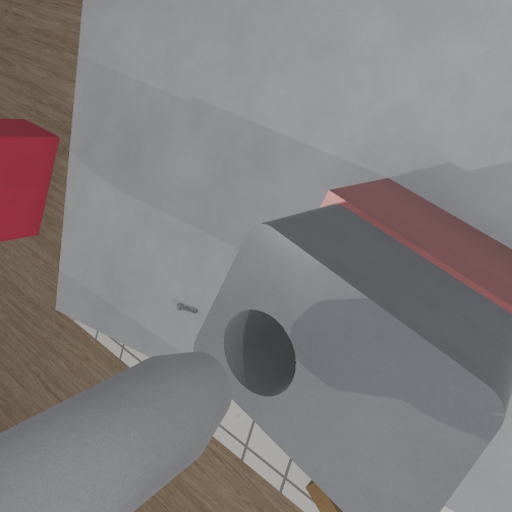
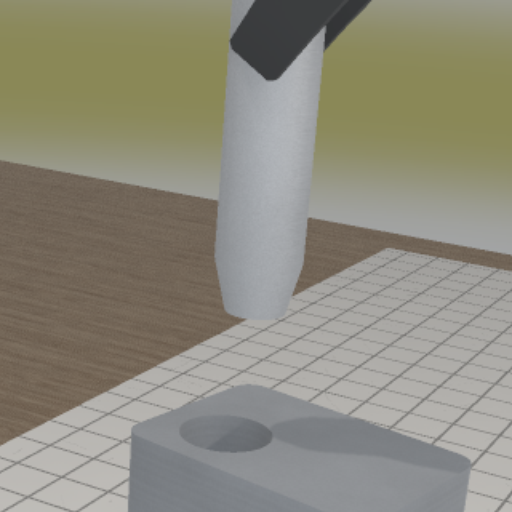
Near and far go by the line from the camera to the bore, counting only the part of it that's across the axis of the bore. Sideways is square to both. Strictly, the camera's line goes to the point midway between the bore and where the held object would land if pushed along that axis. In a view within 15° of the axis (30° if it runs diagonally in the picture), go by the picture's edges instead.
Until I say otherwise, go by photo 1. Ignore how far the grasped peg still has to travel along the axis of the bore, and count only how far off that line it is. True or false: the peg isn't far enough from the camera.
True
